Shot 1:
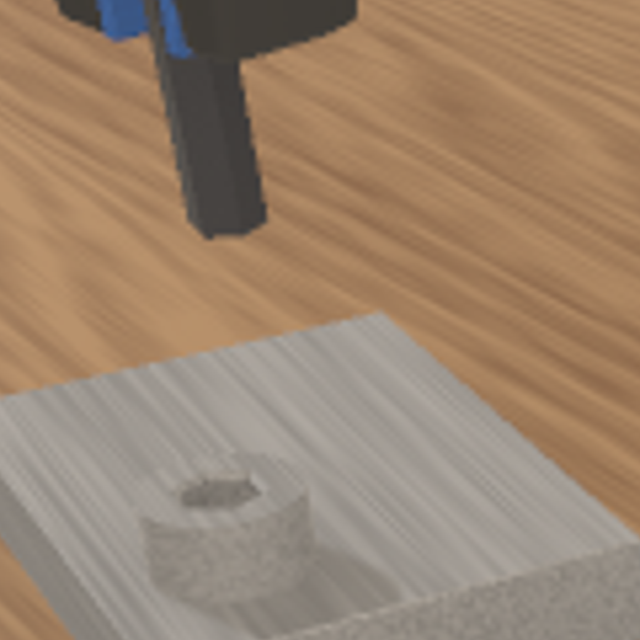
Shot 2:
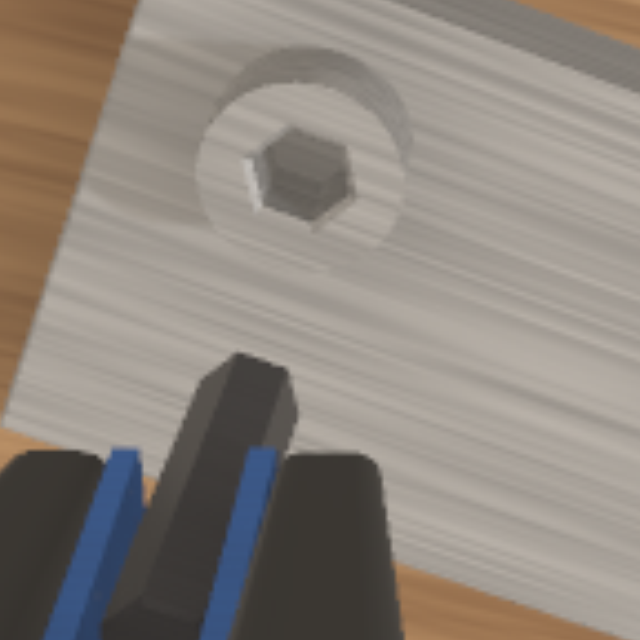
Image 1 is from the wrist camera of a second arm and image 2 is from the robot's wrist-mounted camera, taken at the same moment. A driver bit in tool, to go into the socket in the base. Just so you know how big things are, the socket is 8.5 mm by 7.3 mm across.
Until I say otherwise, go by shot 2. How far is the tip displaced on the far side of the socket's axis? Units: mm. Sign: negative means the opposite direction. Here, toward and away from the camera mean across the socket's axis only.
6

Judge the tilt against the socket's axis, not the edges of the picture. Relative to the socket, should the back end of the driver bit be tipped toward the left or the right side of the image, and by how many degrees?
Toward the right side, 1.8 degrees

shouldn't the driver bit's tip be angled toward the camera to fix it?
yes

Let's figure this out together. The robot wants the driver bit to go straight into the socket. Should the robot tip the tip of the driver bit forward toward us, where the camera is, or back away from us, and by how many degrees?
Forward toward us, 1.8 degrees.
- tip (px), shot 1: (229, 226)
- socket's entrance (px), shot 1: (219, 489)
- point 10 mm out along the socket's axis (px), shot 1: (201, 395)
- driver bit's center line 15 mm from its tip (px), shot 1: (198, 70)
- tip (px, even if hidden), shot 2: (250, 394)
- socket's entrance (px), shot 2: (300, 179)
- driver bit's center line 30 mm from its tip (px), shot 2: (169, 614)
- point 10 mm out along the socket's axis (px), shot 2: (284, 230)
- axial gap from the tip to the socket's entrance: 25 mm
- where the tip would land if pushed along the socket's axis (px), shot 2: (294, 247)
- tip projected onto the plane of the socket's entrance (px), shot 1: (272, 469)

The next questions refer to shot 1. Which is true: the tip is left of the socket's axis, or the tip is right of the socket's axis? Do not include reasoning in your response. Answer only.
right

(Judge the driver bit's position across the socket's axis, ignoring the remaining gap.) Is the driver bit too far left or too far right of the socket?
right
